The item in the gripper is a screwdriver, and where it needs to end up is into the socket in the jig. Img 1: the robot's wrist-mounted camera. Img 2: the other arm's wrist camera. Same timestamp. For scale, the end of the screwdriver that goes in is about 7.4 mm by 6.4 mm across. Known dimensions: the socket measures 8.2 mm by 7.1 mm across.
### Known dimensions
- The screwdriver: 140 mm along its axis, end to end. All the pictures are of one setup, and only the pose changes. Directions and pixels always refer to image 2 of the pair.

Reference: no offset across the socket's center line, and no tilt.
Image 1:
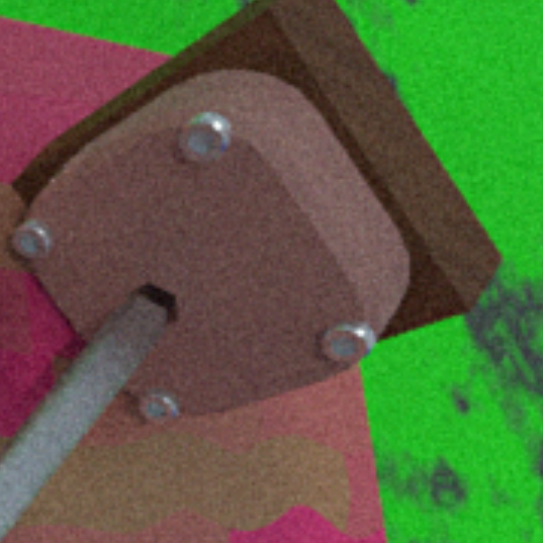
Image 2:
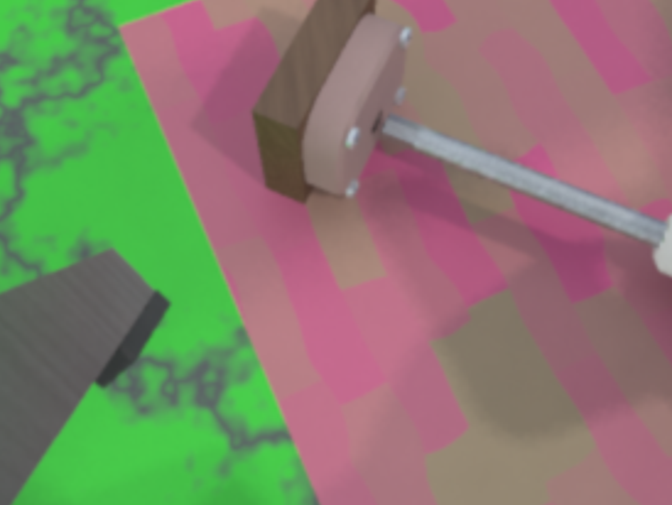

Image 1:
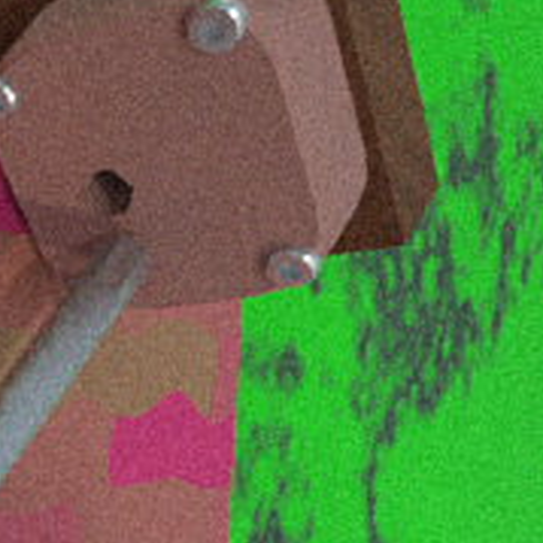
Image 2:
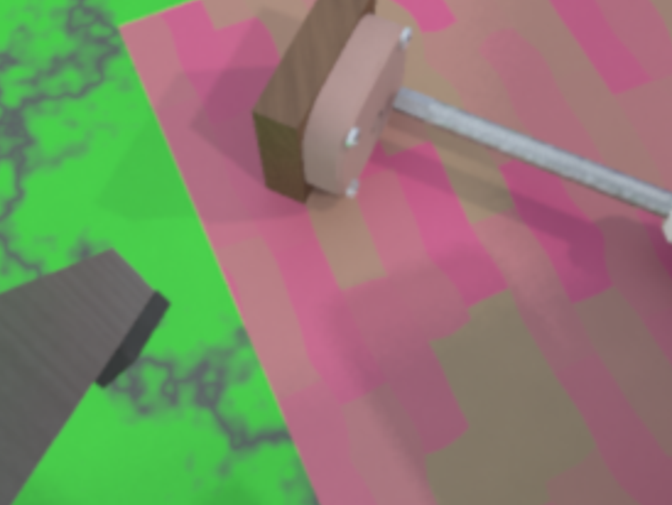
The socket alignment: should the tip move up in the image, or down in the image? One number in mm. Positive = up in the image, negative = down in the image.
-8.0

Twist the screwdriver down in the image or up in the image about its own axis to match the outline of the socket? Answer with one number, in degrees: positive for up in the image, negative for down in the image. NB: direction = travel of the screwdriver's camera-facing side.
+12

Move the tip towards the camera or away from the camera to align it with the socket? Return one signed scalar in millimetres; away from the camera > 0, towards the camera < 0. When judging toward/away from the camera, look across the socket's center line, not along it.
-3.5

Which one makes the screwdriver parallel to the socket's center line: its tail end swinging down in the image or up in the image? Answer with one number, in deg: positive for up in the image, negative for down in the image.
0
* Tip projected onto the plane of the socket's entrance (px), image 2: (389, 95)

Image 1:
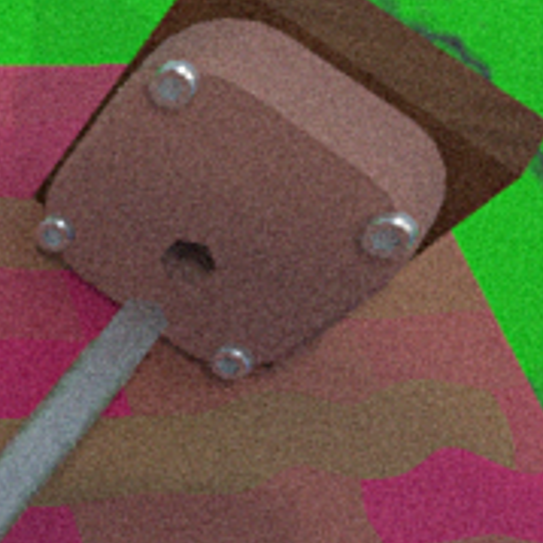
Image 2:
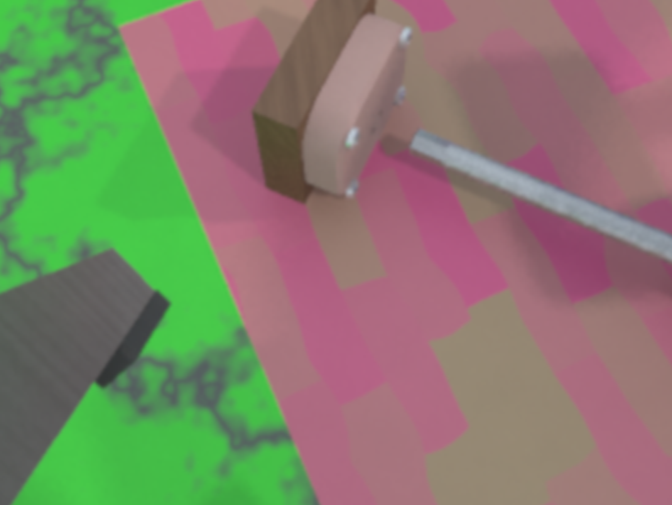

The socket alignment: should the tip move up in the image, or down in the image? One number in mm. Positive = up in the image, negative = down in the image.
+1.1

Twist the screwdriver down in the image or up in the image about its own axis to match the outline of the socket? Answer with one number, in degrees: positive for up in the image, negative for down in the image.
+2

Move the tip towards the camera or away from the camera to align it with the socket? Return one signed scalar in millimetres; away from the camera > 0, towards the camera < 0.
-1.9

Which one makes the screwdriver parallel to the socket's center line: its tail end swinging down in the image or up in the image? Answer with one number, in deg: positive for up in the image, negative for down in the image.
+1
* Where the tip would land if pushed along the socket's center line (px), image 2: (376, 125)
